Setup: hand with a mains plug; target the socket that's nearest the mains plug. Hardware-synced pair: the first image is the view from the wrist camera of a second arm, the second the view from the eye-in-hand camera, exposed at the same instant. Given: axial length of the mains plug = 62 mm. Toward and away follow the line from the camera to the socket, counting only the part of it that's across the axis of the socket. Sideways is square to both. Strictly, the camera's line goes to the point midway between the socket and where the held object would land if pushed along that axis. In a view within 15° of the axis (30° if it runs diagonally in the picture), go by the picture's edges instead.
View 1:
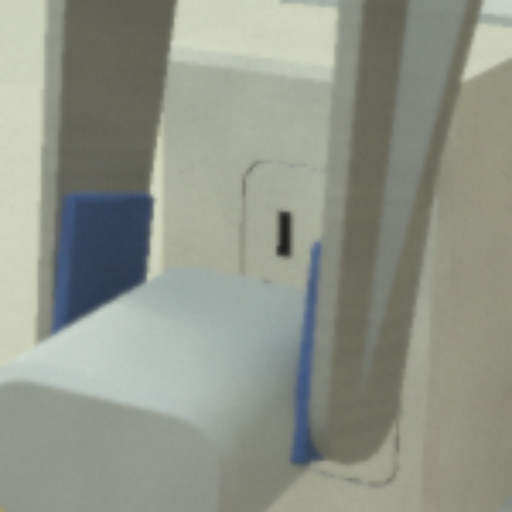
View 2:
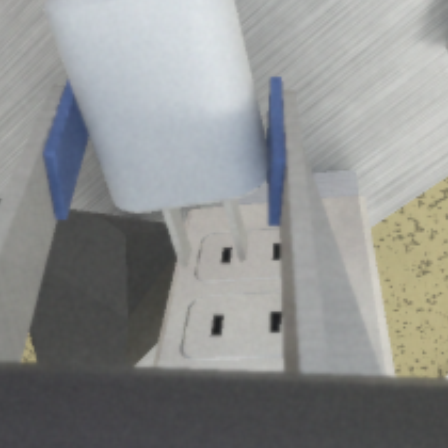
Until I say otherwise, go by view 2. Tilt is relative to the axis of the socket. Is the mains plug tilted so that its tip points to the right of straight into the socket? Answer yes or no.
yes
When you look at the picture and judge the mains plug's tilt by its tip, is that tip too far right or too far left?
The tip is too far right.
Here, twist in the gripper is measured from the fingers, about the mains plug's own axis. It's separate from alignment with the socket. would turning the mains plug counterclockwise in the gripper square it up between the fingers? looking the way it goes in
yes
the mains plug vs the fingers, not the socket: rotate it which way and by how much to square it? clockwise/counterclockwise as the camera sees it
counterclockwise, 4.8°
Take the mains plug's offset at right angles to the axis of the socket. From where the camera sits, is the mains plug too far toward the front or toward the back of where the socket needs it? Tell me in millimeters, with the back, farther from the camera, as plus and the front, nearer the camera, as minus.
+5.8 mm
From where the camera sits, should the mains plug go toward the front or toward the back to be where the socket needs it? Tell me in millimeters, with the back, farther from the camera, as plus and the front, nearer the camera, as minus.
-5.8 mm
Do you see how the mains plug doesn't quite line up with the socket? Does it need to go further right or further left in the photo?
It needs to go further right.
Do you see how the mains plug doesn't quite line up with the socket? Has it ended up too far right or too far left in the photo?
It's ended up too far left.
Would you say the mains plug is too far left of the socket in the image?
Yes
